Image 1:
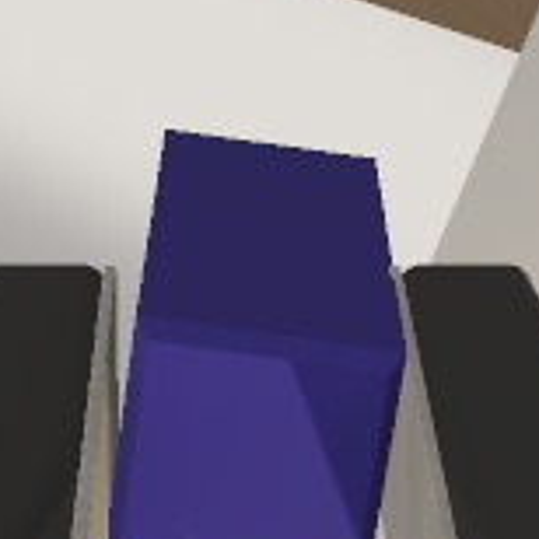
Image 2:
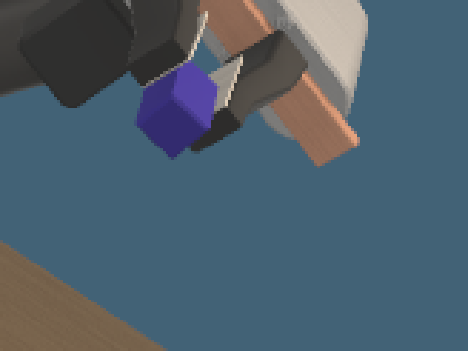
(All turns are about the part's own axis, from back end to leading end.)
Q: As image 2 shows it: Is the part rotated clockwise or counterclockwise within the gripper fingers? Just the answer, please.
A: Counterclockwise

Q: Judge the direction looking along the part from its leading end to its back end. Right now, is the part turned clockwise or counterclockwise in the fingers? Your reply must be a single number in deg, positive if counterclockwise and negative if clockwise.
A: 7.7

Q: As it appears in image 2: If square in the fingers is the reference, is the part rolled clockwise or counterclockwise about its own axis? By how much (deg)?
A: 7.7 deg counterclockwise

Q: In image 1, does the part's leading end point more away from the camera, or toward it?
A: Away

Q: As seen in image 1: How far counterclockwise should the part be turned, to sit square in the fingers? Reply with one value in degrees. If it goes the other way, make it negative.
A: 7.7
